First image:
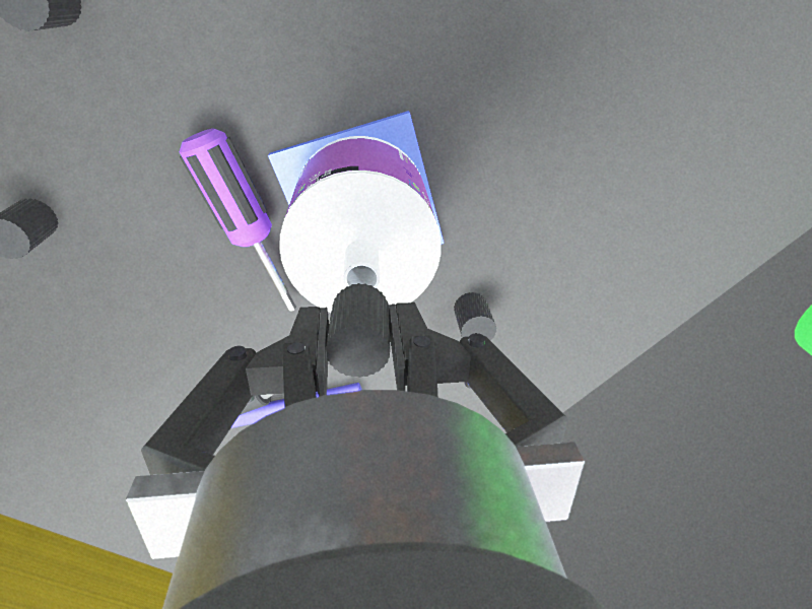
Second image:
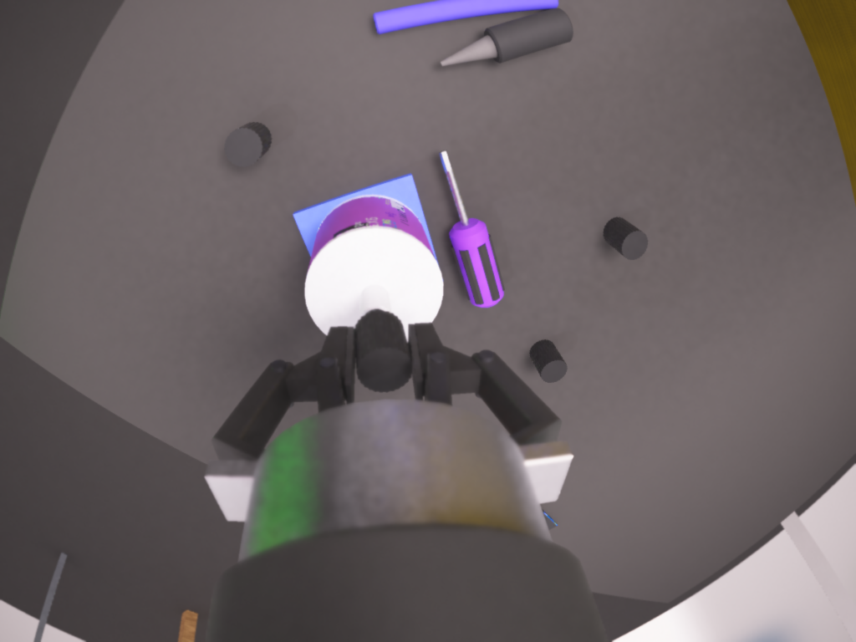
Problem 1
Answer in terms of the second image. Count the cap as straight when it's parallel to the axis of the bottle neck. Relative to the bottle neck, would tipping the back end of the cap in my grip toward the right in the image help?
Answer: No
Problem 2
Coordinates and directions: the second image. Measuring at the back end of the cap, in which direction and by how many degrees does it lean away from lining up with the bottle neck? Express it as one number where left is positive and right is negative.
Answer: -2°
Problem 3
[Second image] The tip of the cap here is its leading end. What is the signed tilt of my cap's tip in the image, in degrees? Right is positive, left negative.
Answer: -2°
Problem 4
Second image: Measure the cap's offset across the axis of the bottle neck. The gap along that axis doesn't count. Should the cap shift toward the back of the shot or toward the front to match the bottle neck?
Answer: Toward the back
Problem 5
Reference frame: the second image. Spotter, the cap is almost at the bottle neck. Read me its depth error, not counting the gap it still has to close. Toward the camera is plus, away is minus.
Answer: +3 mm
